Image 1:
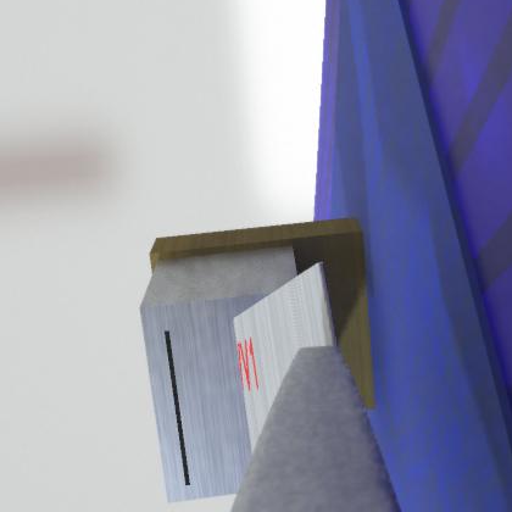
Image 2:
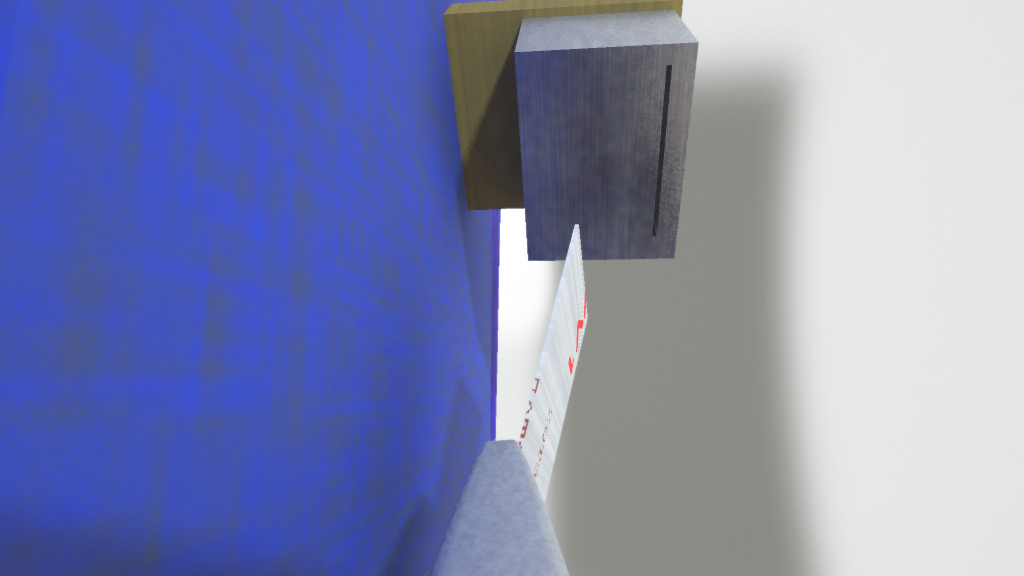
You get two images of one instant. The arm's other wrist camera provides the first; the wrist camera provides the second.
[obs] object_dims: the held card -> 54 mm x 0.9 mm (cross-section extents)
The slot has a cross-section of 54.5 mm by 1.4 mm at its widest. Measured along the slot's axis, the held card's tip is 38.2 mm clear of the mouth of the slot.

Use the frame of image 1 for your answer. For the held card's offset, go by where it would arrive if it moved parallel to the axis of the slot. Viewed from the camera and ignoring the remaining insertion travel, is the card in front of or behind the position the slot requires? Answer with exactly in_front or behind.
in_front
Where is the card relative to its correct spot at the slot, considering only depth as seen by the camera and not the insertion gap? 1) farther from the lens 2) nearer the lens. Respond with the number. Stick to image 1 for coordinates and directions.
2
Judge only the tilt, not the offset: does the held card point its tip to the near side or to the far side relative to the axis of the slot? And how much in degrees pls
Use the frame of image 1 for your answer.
far side, 31°
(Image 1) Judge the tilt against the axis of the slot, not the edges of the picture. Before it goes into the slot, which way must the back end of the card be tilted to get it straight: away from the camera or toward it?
The back end must be tilted 31° away from the camera.
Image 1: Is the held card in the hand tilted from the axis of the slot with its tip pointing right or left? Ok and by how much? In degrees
left, 8°
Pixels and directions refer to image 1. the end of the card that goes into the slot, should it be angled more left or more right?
right
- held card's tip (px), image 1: [249, 421]
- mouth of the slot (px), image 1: [177, 410]
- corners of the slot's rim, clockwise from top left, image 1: [164, 333], [169, 333], [189, 482], [185, 483]
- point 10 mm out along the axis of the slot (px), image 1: [174, 428]
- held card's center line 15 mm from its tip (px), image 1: [260, 423]
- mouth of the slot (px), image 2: [661, 158]
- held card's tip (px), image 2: [582, 277]
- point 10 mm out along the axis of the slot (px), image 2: [666, 173]
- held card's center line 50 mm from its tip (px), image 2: [537, 464]
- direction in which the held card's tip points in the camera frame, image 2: [0.26, -0.88, 0.39]
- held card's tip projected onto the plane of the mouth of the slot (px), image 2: [579, 209]
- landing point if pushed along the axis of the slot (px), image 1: [249, 353]
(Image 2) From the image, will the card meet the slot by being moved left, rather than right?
No
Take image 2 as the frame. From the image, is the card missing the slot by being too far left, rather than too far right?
Yes
